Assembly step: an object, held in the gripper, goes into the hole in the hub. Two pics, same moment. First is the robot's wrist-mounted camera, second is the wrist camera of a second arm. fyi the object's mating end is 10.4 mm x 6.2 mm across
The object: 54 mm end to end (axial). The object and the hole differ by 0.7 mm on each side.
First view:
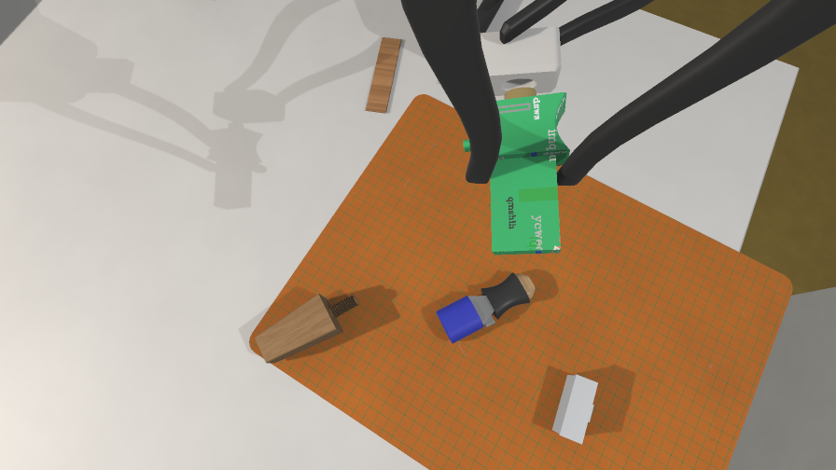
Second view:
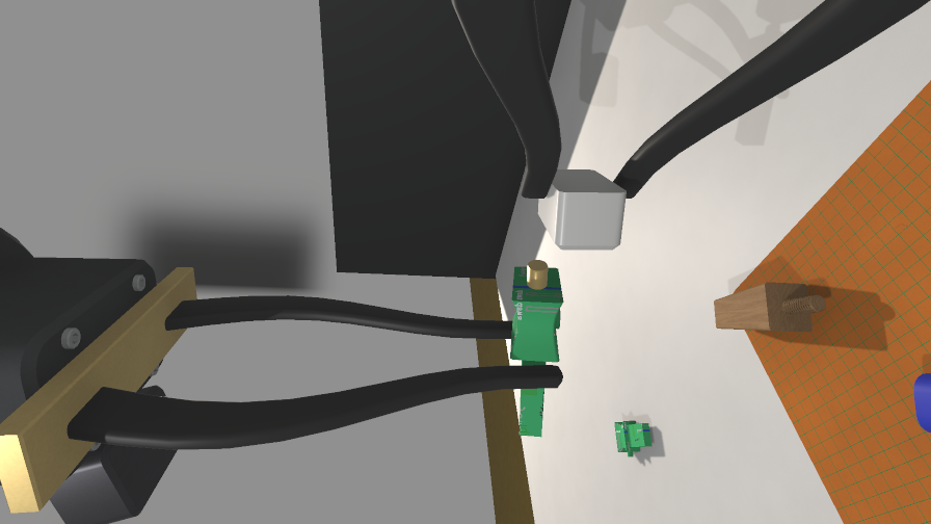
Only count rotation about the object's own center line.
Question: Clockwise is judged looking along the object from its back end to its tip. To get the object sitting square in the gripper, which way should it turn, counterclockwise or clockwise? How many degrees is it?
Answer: Clockwise, 16°
